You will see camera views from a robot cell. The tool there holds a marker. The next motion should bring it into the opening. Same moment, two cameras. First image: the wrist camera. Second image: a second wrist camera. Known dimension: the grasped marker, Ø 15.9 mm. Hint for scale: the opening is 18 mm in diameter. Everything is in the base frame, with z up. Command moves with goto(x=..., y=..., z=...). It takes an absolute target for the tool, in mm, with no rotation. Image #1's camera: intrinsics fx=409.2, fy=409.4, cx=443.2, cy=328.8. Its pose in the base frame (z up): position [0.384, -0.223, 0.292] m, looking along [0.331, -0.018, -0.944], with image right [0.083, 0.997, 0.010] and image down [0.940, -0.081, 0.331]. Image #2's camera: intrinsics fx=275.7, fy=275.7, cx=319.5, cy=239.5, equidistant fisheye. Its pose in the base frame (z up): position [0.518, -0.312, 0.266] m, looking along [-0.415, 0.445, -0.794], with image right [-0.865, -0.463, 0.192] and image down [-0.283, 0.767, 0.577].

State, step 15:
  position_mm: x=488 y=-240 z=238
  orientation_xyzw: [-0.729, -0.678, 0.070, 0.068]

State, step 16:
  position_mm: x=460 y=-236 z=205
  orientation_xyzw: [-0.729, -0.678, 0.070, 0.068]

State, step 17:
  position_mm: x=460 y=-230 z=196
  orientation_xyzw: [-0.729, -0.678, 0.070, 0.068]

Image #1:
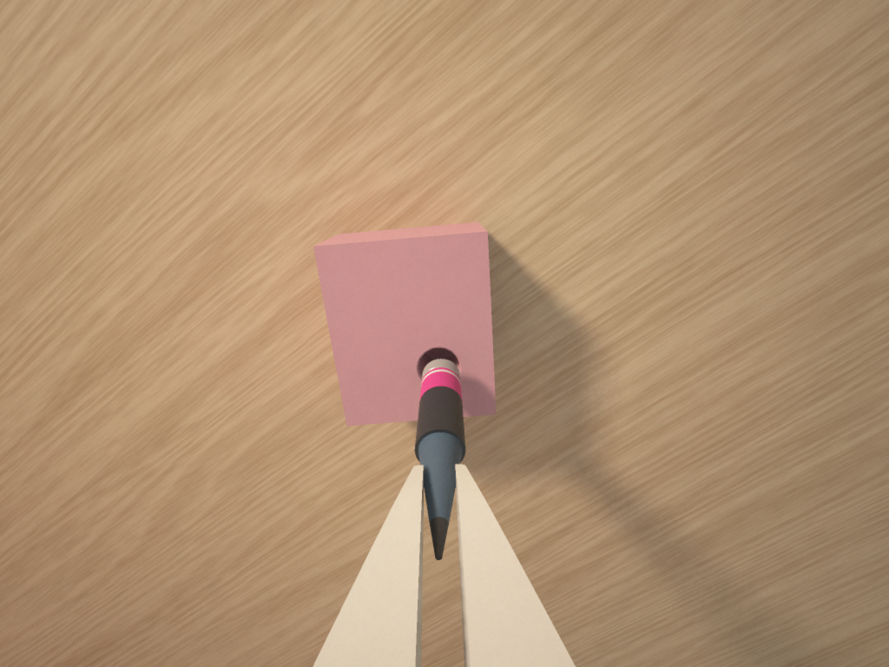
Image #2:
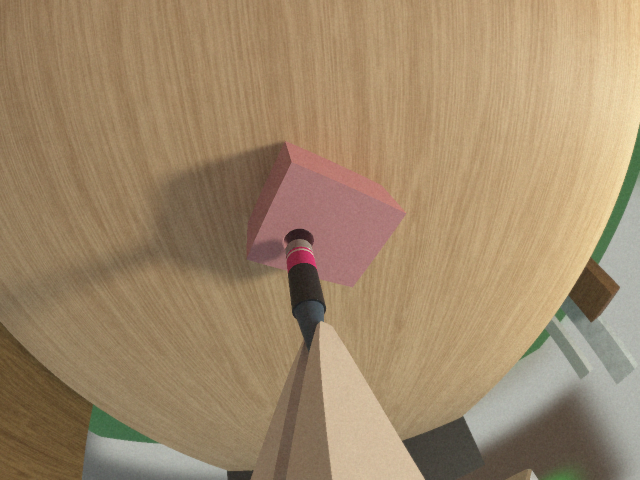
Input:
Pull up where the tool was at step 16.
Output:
x=460 y=-236 z=205

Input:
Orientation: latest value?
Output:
[-0.729, -0.678, 0.070, 0.068]
